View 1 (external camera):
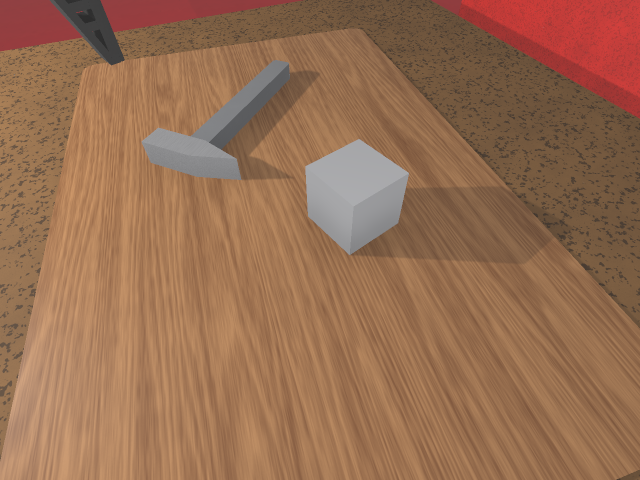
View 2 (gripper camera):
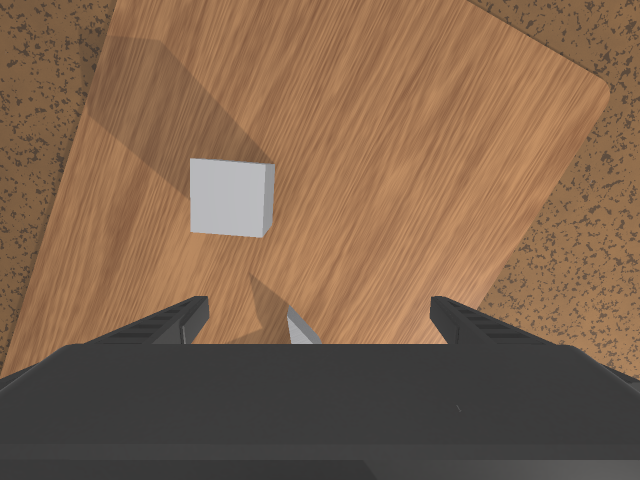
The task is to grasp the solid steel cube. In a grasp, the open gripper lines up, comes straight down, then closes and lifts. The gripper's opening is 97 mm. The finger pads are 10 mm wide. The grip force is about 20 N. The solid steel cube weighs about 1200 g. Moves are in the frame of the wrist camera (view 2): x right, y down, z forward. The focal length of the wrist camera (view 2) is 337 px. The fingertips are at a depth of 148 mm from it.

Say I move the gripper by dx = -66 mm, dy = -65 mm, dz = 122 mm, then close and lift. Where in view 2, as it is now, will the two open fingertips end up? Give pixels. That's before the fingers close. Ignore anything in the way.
(176, 196) and (297, 196)

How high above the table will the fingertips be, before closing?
25 mm

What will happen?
It's held firmly, and lifts cleanly.
